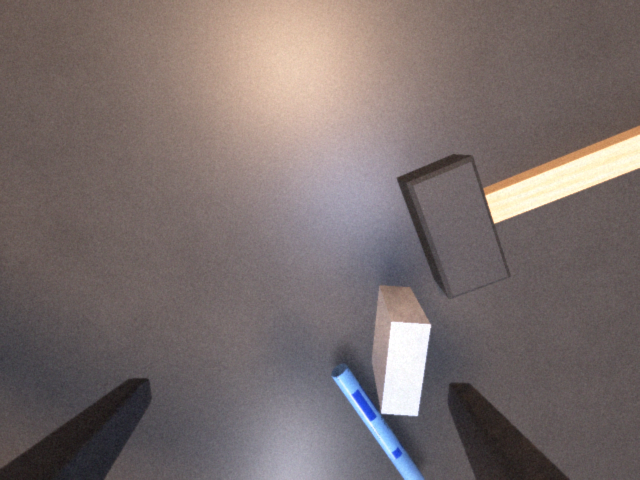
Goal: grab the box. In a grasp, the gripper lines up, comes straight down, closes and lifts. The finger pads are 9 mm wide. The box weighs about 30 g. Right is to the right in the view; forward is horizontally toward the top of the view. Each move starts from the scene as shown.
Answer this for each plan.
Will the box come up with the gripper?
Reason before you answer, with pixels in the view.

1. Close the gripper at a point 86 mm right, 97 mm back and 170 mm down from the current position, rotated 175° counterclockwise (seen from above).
Open fingertips: (373, 353) and (479, 363)
Their height above the table: 26 mm
Way in: clear.
The fingers overlap it by 39 mm from their tips.
Width at the pads: 31 mm
Once gripped, the pads press on it head-on.
Weight: about 30 g
Center of mass: (396, 345), 13 mm horizontally from the middle of where it's gripped
The pads can hold that.
Answer: Yes.

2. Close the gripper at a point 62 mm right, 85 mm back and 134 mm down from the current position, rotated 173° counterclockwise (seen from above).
Open fingertips: (345, 364) and (465, 379)
Their height above the table: 62 mm
Way in: clear.
The fingers overlap it by 4 mm from their tips.
Width at the pads: 25 mm
Once gripped, the pads press on it head-on.
Weight: about 30 g
Center of mass: (396, 345), 3 mm horizontally from the middle of where it's gripped
The pads can hold that.
Answer: Yes.
